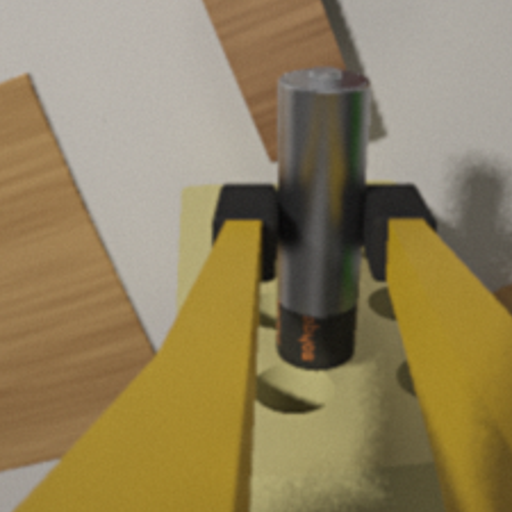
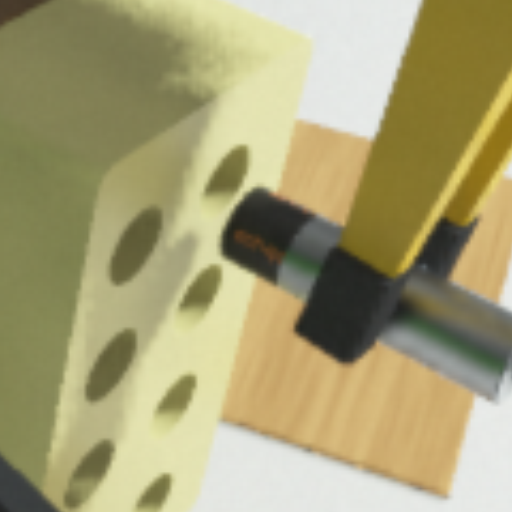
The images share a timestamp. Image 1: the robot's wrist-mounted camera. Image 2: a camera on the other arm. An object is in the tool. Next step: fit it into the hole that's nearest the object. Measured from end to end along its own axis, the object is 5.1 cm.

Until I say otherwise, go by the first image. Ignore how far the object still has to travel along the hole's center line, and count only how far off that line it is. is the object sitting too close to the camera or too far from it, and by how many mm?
too far from the camera, 3 mm

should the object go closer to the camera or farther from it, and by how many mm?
closer to the camera, 3 mm
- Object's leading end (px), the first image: (315, 349)
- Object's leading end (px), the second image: (241, 221)
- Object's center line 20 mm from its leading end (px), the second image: (346, 275)
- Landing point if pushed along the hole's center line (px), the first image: (314, 377)
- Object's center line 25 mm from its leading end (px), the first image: (320, 225)
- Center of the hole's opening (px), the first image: (293, 388)
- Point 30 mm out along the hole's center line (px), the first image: (296, 242)
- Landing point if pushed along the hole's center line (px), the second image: (209, 204)
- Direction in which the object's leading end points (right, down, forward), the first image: [-0.01, 0.94, 0.34]
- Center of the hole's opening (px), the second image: (225, 182)

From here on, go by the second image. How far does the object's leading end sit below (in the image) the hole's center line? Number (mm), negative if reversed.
5
